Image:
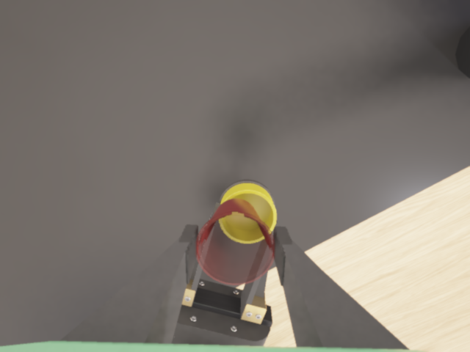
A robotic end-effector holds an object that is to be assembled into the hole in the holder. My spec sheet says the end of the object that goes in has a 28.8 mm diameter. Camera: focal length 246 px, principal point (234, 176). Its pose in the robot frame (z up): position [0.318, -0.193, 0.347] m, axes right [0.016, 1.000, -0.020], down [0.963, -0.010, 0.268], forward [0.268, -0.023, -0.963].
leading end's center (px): (236, 218)
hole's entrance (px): (247, 217)
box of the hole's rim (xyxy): [221, 193, 273, 241]
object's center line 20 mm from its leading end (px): (235, 231)
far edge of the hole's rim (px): (248, 241)
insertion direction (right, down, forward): [0.01, -0.25, 0.97]
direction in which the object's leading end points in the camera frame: [0.01, -0.24, 0.97]
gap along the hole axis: 7.6 mm
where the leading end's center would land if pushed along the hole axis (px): (236, 213)
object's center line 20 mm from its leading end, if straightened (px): (235, 231)
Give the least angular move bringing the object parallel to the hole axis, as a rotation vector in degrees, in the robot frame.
[0, 1, 0]
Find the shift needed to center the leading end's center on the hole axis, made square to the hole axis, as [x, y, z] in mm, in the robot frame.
[3.2, 8.2, 0.0]
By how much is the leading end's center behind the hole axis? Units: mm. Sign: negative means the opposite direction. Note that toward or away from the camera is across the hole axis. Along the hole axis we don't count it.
-3.4
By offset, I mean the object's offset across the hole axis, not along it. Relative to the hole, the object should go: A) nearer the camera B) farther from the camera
B
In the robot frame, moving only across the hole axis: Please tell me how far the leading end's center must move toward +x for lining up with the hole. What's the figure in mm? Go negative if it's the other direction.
3.2
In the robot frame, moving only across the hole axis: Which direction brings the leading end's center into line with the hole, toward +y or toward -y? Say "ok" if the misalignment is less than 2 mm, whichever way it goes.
+y
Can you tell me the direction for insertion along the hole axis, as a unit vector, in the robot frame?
[0.02, -0.01, -1.00]
